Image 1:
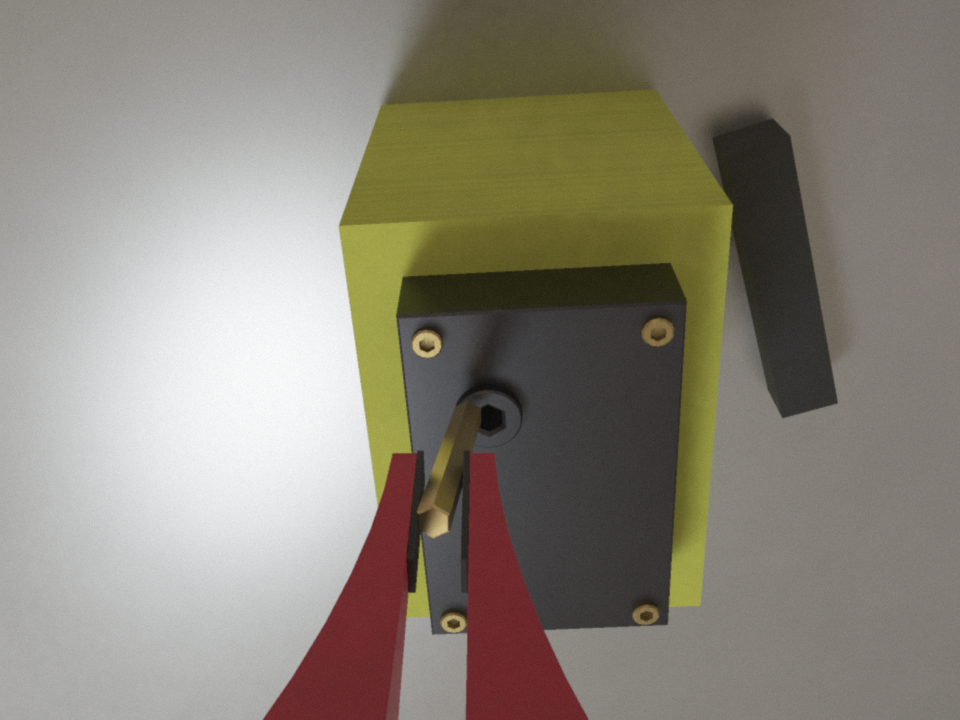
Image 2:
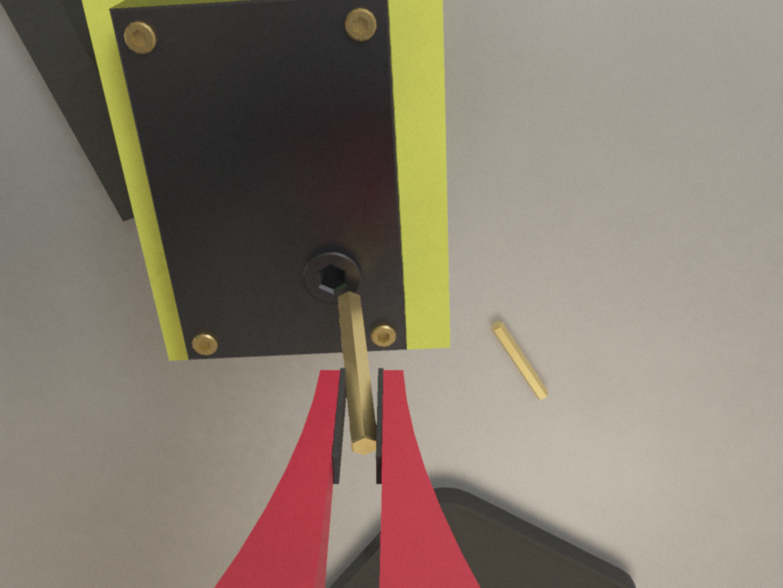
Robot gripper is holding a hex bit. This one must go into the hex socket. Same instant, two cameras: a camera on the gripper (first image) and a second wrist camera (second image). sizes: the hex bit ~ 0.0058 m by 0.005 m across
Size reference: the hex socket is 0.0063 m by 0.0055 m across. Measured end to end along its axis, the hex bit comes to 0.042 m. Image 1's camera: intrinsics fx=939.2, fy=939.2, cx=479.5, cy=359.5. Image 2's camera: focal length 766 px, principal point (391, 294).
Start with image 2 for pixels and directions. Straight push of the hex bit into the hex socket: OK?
Not yet. Tilt the hex bit's back end 8° left and 9° to the near side, pivoting on its tip. Roll it 3° counterclockwise, as seen from its back end. Shift the hex bit 0.4 cm left and 0.3 cm to the near side. Then push it straight in.
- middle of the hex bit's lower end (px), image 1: (468, 413)
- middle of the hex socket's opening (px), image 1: (488, 420)
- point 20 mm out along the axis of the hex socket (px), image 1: (489, 482)
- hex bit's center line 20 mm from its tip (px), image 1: (453, 458)
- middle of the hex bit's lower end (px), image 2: (349, 299)
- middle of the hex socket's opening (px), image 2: (332, 279)
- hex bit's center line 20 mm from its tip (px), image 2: (355, 361)
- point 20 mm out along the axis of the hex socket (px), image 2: (325, 325)
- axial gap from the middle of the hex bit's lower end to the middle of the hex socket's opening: 0.3 cm
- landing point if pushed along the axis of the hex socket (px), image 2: (349, 292)
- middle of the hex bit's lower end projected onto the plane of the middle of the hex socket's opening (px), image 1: (468, 404)
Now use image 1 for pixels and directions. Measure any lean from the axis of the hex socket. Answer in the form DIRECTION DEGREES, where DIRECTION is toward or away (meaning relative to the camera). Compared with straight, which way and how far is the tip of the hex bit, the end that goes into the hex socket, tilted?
away 10
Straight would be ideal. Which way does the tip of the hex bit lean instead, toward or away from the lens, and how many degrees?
Away from the lens, 10°
